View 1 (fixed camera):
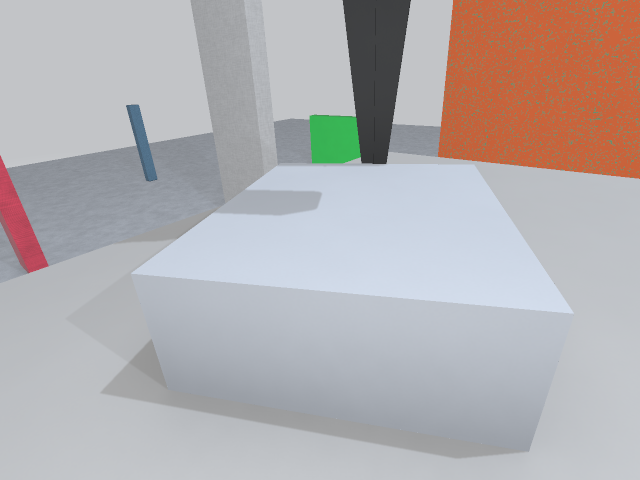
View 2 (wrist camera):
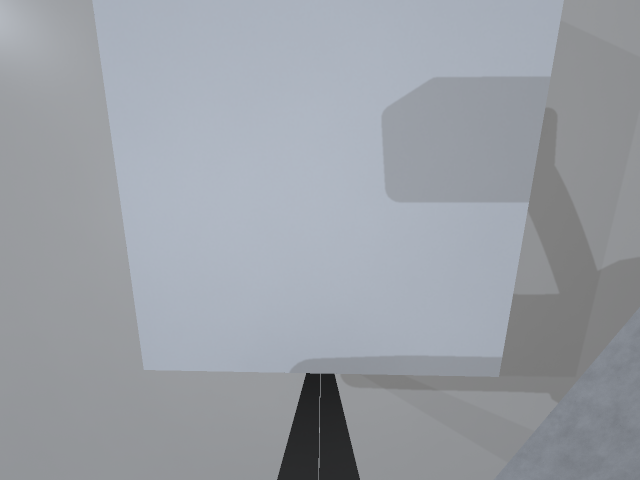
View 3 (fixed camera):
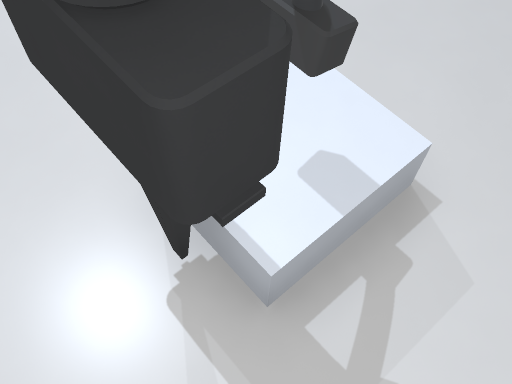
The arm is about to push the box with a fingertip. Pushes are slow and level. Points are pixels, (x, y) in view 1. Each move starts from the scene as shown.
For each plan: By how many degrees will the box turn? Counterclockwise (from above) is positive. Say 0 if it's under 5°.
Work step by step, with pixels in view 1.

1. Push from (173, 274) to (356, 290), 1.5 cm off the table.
Center of mass: (356, 251)
Looking along the push, its line passes 1.8 cm right of the center of mass.
Pushing on the right turns it counterclockwise.
Answer: 17

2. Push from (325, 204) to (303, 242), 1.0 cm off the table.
Center of mass: (356, 251)
Looking along the push, its line passes 3.4 cm right of the center of mass.
Pushing on the right turns it counterclockwise.
Answer: 10

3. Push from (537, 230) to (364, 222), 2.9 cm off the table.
Center of mass: (356, 251)
Looking along the push, its line passes 1.8 cm right of the center of mass.
Pushing on the right turns it counterclockwise.
Answer: 16
